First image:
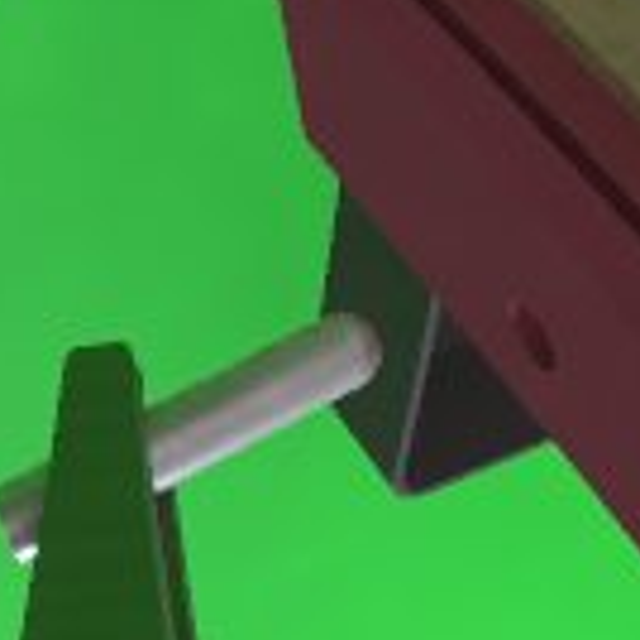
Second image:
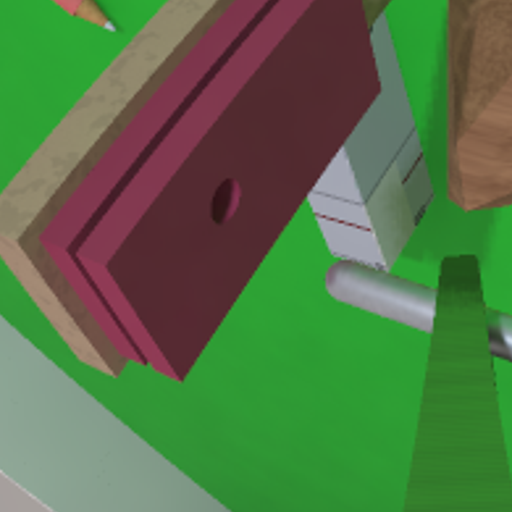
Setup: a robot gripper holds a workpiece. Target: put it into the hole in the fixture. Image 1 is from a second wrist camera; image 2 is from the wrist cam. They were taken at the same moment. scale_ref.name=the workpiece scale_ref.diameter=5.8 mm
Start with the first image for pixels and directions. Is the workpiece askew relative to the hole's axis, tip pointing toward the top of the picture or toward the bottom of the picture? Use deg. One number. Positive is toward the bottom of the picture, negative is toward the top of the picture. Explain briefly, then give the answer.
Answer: Tip at (373, 334)
30 mm back along its center line: (13, 523)
If it were straight, that would be at (18, 532)
The difference has a component of 10.3 px toward the top of the picture
At about 13.96 px/mm, that's 10.3 / 13.96 = 0.7 mm
Its back end leans asin(0.7 / 30) = 1° that way, so its tip points toward the bottom of the picture
Answer: 1
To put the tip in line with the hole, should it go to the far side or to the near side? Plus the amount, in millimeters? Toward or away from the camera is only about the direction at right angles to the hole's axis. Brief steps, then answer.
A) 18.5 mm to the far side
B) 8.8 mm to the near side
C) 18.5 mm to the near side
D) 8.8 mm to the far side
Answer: The first image: tip at (373, 334), hole at (532, 336)
The second image: tip at (328, 274), hole at (225, 201)
Let g be the gap along the axis, d the offset away from the first image's camera, and s the offset downward in the first image
s ≈ -6.1 mm
In the first image it looks 10.2 mm out along the axis: 0.95 g + 0.31 d + 0.01 s = 10.2
In the second image it looks 4.9 mm across the axis (down is positive): -0.88 d + 0.47 s = 4.9
Solving: g = 13.7 mm, d = -8.8 mm
Answer: D
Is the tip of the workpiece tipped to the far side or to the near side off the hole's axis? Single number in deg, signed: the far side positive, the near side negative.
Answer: 1
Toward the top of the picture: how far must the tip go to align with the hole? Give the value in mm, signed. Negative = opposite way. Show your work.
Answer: Tip at (373, 334), hole at (532, 336)
Gap along the axis ≈ 13.7 mm
Pushed straight in, it lands at (525, 249)
Its miss has a component of 78.7 px toward the top of the picture
Scale that way ≈ 12.84 px/mm
Offset = 78.7 / 12.84 = 6.1 mm
Answer: -6.1
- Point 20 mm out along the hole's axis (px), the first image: (320, 457)
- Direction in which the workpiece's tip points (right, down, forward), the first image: [0.88, -0.45, 0.14]
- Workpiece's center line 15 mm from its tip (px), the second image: (424, 308)
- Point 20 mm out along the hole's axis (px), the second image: (350, 244)
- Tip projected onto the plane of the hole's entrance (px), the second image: (248, 245)
